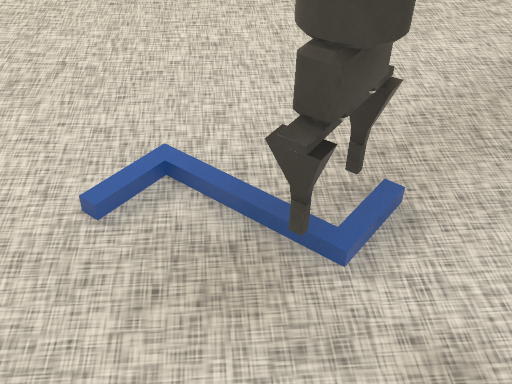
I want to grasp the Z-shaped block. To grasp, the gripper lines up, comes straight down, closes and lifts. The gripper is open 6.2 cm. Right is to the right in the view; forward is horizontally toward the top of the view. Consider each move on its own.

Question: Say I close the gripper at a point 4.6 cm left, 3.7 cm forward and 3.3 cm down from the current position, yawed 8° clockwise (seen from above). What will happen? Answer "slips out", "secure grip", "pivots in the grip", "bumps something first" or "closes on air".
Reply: secure grip

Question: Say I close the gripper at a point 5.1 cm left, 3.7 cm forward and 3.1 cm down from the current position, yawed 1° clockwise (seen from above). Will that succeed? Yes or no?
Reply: Yes

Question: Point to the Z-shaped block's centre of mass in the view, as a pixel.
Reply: [245, 198]

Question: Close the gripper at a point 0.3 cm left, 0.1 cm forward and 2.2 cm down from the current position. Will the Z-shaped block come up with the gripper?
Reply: No

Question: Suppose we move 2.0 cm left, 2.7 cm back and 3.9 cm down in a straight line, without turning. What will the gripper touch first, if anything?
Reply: The Z-shaped block

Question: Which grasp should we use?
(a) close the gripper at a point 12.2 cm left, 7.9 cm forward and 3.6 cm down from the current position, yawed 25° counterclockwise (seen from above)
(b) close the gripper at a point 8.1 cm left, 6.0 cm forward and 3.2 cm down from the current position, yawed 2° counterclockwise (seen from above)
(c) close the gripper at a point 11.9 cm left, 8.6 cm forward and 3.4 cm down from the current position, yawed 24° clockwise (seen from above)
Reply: (b)

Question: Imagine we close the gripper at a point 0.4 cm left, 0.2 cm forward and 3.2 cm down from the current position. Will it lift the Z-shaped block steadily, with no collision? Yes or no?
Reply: Yes

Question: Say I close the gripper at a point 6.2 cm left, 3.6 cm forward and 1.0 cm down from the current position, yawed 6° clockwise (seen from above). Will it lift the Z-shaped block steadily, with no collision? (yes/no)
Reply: no

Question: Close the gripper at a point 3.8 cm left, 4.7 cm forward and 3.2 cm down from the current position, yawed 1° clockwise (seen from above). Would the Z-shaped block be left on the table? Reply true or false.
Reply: false
